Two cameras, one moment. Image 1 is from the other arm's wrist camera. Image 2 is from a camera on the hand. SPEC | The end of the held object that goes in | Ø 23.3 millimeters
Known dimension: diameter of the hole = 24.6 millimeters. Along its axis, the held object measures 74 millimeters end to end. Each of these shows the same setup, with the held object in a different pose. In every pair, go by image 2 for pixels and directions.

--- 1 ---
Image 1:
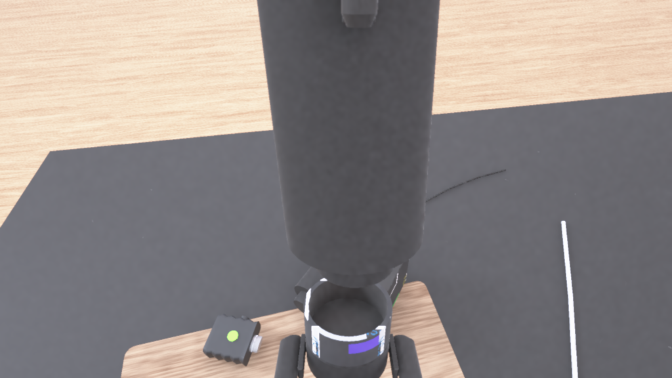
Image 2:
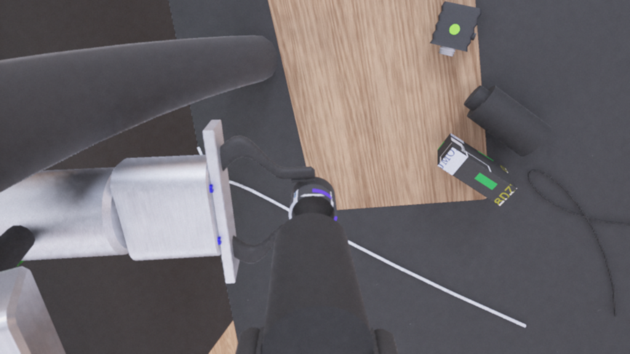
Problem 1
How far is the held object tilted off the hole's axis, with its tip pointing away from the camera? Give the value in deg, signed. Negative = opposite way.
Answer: 3
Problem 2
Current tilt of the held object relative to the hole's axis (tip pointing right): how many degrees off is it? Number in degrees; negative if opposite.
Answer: -2
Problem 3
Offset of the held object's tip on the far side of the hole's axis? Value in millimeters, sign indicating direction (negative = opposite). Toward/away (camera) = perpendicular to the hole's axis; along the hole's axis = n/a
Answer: 1.8
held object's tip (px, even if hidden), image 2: (310, 235)
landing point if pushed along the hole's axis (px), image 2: (310, 217)

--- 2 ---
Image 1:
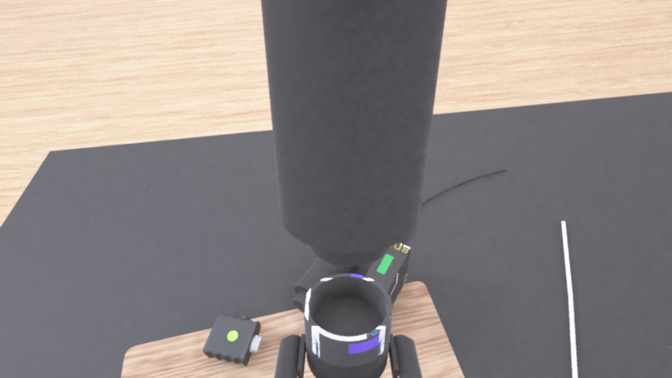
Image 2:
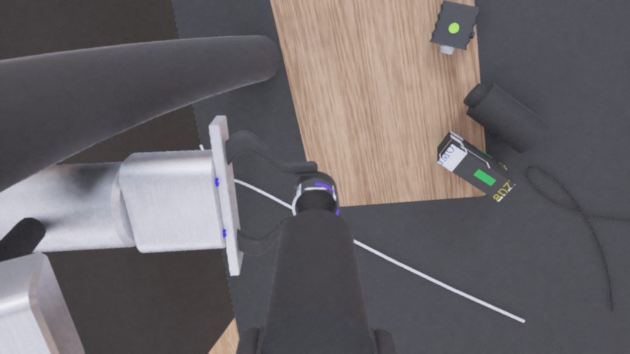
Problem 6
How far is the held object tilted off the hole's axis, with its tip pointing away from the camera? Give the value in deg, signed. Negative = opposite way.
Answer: 0
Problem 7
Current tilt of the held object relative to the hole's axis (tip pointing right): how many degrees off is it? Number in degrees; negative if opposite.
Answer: 0
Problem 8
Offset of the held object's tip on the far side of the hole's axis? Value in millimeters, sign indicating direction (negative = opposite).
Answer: 0.0
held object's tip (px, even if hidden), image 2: (316, 230)
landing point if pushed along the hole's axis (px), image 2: (315, 208)

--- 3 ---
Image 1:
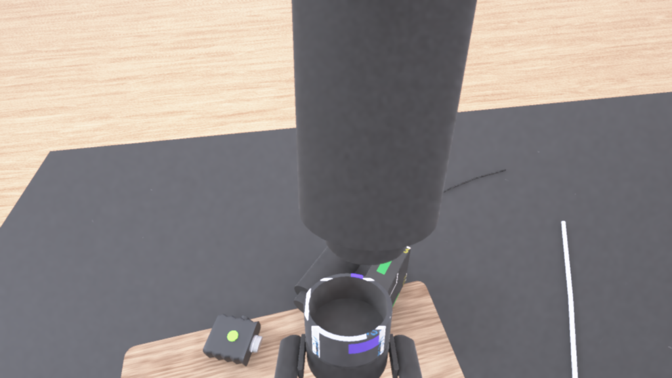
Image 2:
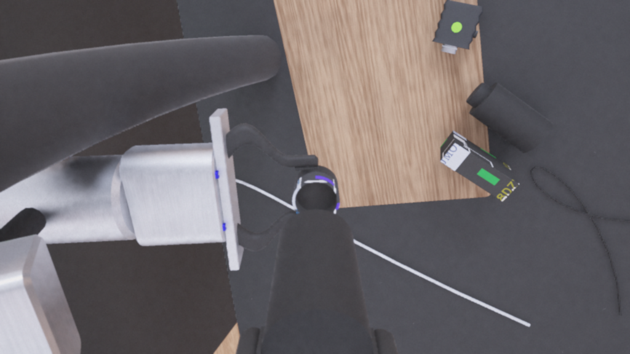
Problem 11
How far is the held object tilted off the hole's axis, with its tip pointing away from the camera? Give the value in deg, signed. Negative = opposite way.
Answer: -1
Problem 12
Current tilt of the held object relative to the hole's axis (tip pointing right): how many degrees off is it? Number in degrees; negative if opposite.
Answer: -1
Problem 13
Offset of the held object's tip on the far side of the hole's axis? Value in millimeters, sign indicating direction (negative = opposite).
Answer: 4.6
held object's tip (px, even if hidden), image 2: (316, 230)
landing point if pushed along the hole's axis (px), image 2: (316, 208)

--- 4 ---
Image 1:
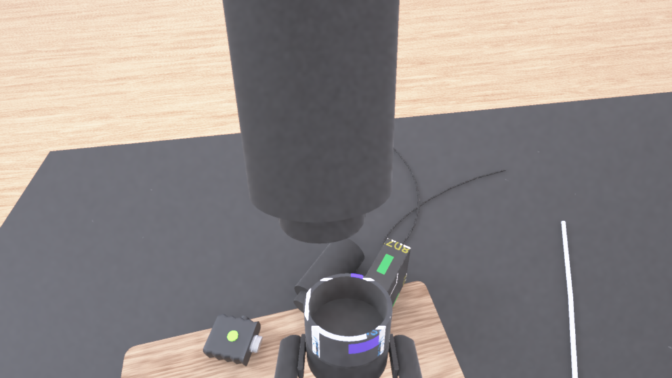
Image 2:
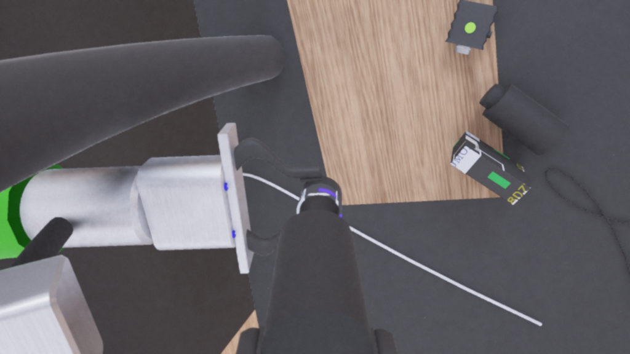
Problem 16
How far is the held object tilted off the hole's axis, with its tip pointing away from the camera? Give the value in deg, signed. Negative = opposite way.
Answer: 2
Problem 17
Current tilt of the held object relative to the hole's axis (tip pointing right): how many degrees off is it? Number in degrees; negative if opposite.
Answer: -4
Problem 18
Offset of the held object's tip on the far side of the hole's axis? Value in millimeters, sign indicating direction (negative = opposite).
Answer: -7.3
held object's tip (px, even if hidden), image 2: (316, 230)
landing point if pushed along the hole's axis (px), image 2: (319, 201)
